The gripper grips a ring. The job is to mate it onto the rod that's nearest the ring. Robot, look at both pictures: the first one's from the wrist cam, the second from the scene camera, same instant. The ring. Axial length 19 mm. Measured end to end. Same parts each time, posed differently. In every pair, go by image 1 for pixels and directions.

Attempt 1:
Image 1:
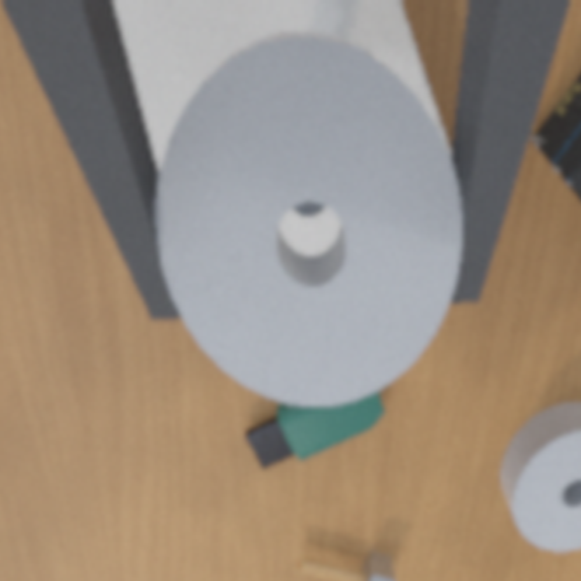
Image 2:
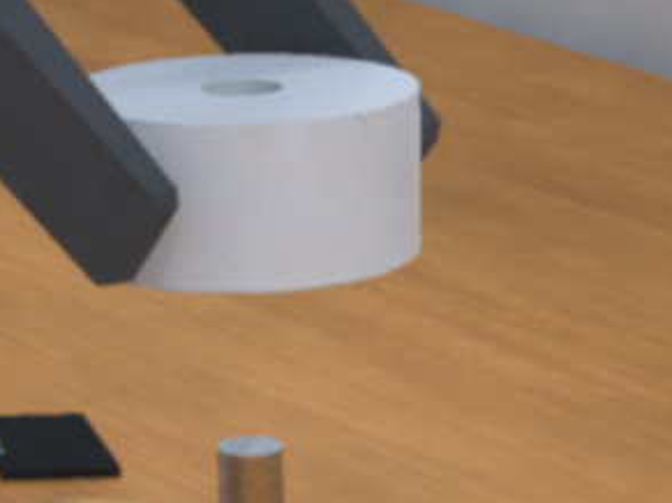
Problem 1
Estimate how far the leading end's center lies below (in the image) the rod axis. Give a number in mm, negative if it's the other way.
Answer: 0

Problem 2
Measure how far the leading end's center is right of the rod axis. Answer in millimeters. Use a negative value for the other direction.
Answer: 0

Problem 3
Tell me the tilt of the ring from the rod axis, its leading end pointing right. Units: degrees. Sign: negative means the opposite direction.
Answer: 0.0
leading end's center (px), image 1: (309,217)
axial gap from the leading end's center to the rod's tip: 24 mm

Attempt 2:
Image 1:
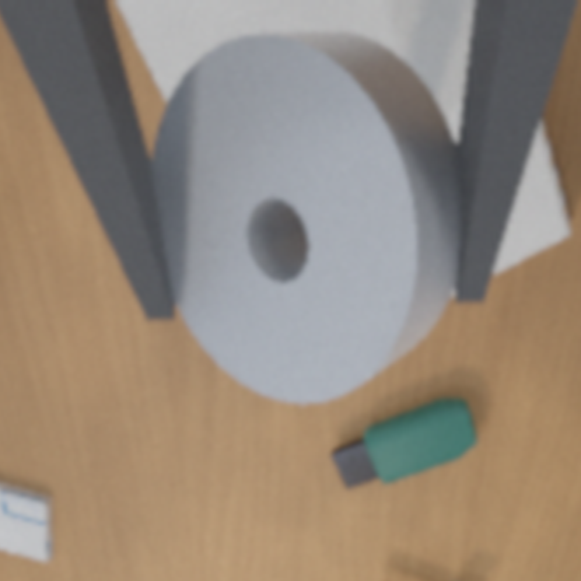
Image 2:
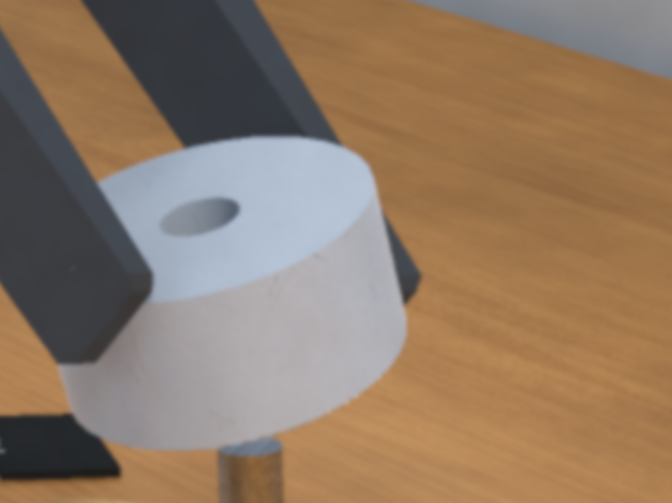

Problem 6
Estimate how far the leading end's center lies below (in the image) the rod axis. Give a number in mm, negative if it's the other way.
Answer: -1

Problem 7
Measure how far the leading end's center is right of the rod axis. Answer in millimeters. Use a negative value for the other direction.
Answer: -1

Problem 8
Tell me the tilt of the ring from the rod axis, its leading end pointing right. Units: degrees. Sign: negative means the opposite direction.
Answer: 16.3
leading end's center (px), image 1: (339,217)
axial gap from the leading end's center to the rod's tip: 11 mm

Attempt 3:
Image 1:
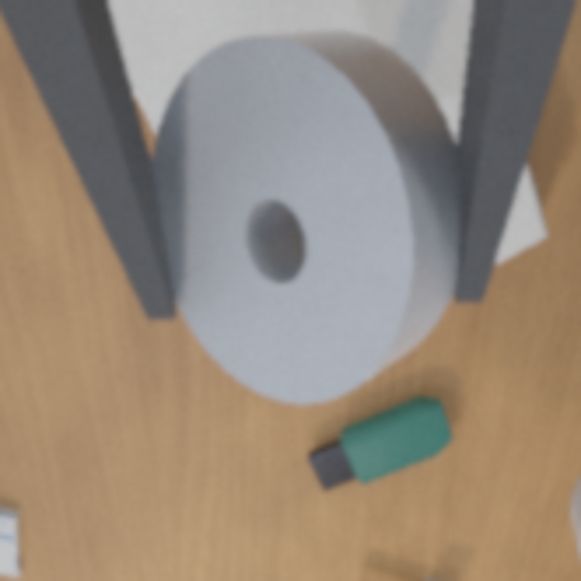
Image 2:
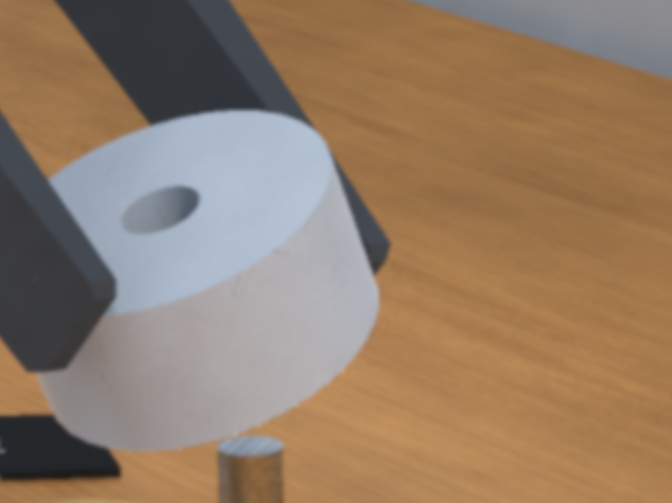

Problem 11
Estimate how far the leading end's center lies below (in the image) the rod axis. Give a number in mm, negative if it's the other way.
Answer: -3

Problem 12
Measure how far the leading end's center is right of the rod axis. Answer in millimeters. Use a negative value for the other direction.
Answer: -3

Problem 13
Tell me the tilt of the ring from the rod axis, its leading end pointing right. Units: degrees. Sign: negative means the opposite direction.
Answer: 23.7
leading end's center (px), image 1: (341,217)
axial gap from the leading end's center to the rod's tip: 13 mm

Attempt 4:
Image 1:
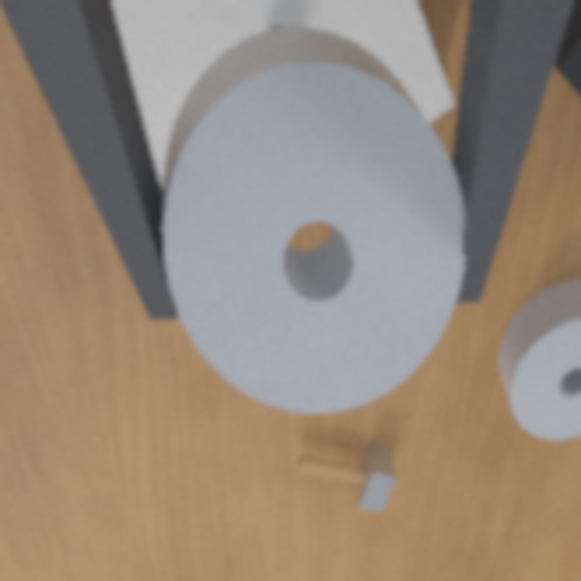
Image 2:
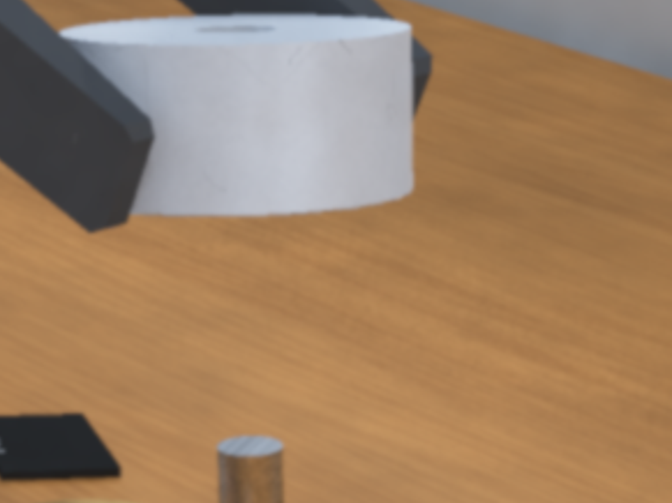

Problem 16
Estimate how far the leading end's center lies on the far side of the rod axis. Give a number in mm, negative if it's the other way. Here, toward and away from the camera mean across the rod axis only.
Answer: -3

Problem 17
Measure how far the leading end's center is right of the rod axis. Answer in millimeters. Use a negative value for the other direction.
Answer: 2

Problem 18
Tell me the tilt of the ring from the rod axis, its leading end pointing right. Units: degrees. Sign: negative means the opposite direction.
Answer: -4.0
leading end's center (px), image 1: (303,213)
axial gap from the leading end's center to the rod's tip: 31 mm

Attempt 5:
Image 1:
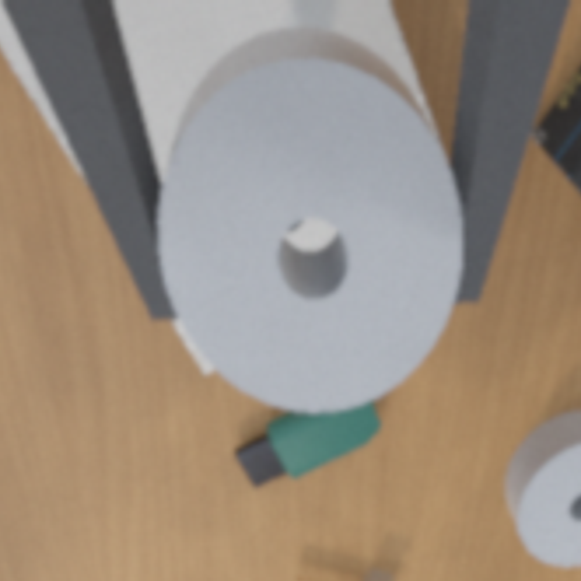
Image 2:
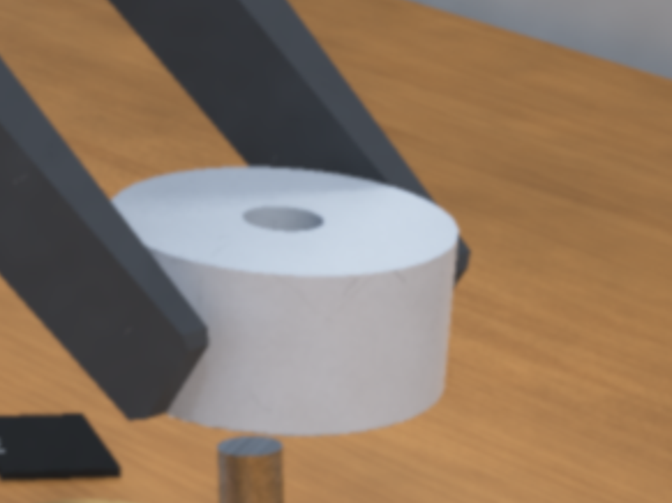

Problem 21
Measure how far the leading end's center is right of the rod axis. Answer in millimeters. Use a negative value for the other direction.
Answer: 4

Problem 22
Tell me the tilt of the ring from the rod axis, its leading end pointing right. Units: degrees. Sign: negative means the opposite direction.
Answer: -0.9
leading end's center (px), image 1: (308,213)
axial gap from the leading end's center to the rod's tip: 8 mm
